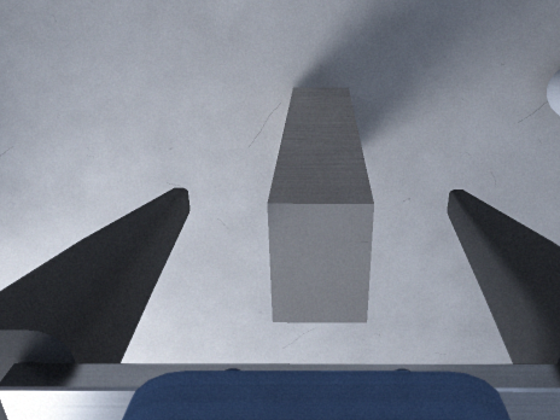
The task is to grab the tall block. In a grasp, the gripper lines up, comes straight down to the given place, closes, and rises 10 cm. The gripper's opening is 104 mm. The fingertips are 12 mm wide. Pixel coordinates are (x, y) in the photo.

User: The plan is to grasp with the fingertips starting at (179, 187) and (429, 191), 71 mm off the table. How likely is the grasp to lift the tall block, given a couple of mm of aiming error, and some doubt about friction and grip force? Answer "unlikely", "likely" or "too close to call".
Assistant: likely
